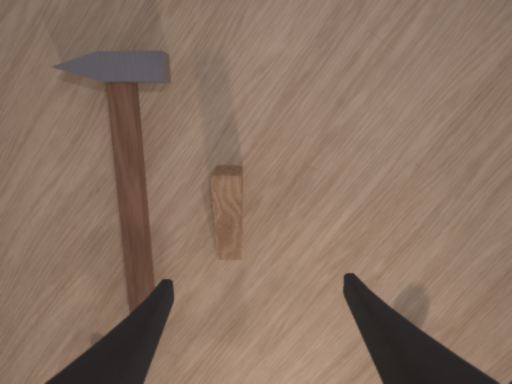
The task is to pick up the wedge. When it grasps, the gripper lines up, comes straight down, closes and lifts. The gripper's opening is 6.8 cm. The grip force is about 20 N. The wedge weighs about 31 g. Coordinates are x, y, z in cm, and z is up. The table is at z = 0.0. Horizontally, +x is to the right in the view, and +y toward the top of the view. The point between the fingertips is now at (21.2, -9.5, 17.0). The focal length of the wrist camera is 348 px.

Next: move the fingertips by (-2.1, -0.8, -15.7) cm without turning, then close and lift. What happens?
It's held firmly, and lifts cleanly.

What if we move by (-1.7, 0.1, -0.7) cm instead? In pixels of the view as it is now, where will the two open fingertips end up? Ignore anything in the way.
(136, 278) and (297, 272)

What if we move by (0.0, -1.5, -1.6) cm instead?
(183, 303) and (332, 298)

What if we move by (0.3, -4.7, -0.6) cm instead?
(188, 379) and (340, 373)

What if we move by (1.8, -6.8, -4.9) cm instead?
(228, 353) and (345, 349)

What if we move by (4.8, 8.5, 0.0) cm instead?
(300, 64) and (496, 58)
